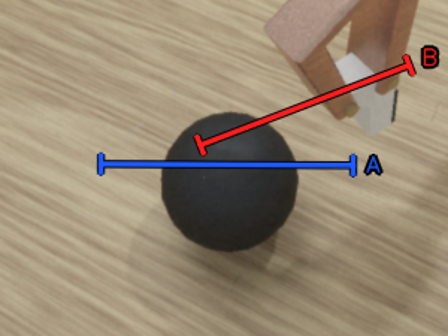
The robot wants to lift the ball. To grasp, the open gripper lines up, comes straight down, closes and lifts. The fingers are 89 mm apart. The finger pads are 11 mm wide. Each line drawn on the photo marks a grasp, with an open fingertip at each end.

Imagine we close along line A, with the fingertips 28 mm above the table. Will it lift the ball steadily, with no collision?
Yes.
